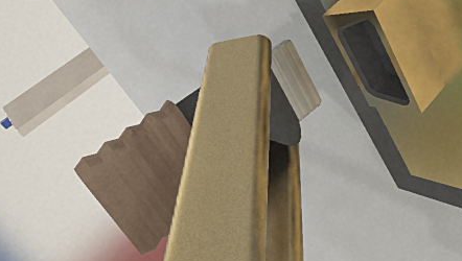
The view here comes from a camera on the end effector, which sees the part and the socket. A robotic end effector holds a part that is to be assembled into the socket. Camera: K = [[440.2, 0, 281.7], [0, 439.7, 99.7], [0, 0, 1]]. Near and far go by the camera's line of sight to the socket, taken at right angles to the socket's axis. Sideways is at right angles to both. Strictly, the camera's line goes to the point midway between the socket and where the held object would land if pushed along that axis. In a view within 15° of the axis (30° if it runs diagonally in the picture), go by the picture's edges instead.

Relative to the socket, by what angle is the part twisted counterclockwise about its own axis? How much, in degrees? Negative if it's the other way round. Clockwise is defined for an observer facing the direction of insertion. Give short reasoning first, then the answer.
Across its leading end, its midline runs from [281, 40] to [312, 100]
Matched to the socket, that would run from [282, 40] to [311, 100]
So it's rolled about 2° counterclockwise
So: +2
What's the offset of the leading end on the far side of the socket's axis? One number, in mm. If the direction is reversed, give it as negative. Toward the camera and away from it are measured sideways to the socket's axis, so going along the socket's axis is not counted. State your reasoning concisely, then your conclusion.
Leading end at [297, 71], socket at [371, 64]
Gap along the axis ≈ 2.5 mm
Pushed straight in, it lands at [302, 66]
Its miss has a component of 50.3 px farther from the camera
Scale that way ≈ 1.85 px/mm
Offset = 50.3 / 1.85 = 27.2 mm
So: +27.2
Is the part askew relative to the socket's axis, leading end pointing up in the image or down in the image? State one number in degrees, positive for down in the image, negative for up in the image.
+5
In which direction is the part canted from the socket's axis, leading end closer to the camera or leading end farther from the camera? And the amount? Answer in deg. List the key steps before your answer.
If it were straight, the part would be seen about 63° from end-on
It's seen about 64° from end-on
Its tail end leans 64 - 63 = 1° farther from the camera, so its leading end points closer to the camera
So: Closer, 1°
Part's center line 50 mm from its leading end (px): [162, 172]
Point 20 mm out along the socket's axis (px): [321, 114]
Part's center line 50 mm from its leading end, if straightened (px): [173, 185]
